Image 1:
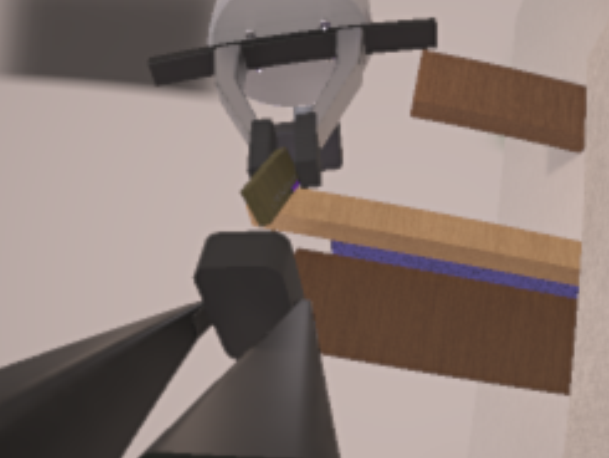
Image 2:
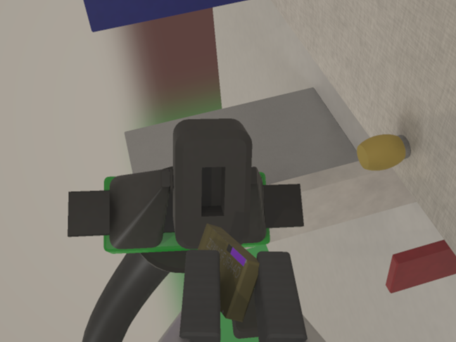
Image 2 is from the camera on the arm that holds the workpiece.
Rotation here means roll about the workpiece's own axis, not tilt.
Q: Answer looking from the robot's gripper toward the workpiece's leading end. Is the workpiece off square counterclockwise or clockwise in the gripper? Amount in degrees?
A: Clockwise, 19°

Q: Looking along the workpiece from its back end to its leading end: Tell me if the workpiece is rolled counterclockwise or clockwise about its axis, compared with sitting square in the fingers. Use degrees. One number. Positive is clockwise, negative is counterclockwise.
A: 19

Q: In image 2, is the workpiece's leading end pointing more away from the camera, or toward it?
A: Away

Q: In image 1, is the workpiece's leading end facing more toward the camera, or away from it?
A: Toward

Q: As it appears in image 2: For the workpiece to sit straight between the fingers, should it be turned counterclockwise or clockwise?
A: Counterclockwise
